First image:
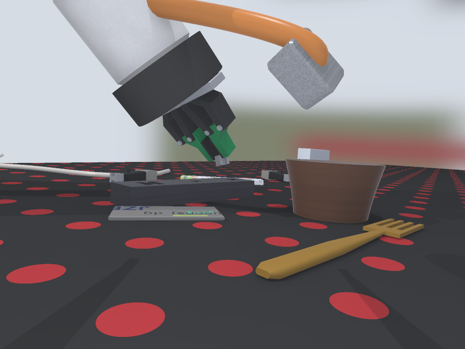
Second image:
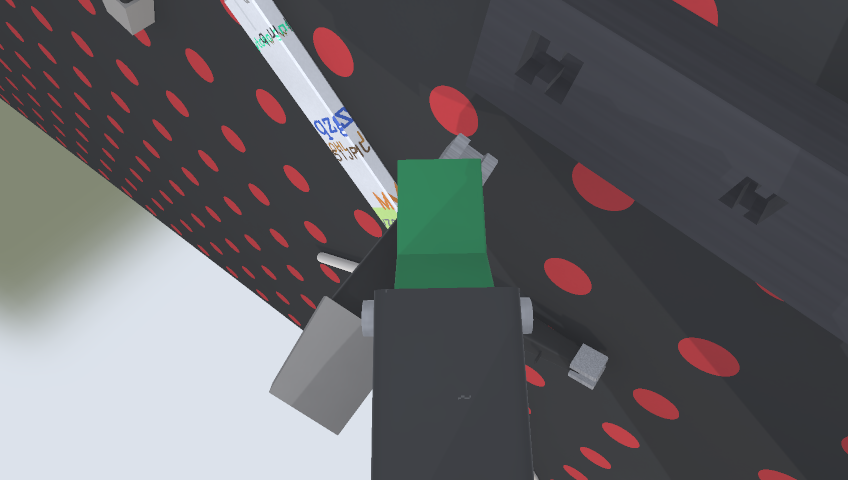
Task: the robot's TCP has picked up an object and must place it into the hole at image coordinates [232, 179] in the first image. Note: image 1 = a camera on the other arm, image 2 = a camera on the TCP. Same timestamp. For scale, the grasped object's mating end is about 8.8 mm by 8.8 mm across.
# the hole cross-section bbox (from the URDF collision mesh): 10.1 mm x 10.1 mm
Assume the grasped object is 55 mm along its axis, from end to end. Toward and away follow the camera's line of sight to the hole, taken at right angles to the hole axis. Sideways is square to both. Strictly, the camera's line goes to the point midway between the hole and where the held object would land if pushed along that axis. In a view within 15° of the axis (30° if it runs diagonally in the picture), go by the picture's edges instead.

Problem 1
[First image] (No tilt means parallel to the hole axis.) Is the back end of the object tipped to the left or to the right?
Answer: left

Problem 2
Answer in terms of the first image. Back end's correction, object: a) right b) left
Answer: a

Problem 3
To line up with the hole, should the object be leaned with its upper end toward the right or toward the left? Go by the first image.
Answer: Its upper end should be leaned toward the right.

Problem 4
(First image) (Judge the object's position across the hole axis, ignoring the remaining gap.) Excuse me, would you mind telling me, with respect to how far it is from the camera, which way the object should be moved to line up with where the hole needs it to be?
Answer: Nearer the camera

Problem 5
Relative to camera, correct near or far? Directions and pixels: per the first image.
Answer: Near

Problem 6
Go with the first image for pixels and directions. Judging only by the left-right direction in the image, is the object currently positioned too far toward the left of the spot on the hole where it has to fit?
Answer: Yes

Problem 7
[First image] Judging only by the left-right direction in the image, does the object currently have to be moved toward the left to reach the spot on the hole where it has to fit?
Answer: No

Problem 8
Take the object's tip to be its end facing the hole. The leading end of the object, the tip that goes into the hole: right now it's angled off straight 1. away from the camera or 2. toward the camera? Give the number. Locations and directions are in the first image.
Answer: 2

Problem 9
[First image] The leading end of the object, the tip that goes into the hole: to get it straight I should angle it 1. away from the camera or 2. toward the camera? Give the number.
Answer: 1

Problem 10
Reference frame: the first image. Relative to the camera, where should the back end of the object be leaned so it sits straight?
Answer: Toward the camera
